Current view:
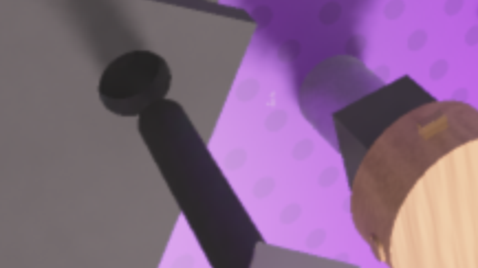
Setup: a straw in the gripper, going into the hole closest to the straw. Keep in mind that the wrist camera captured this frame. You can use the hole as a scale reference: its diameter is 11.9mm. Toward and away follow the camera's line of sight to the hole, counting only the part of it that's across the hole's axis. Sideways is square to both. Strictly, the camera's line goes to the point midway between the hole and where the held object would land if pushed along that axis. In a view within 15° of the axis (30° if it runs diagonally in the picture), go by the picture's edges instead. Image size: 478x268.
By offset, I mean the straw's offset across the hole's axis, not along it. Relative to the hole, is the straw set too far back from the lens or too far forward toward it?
Too far back from the lens, 5.9 mm.
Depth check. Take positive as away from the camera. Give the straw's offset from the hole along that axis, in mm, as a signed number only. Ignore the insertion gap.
+5.9
